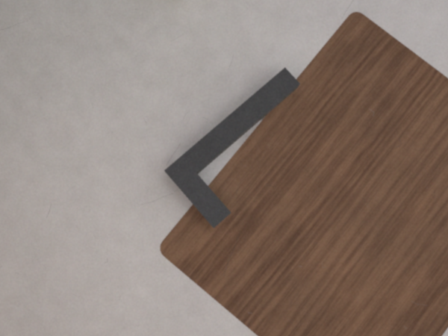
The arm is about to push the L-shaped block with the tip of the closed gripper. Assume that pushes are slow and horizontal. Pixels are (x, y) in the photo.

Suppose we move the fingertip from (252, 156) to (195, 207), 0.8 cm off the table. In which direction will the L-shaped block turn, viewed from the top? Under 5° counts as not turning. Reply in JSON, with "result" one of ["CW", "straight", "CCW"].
{"result": "CW"}
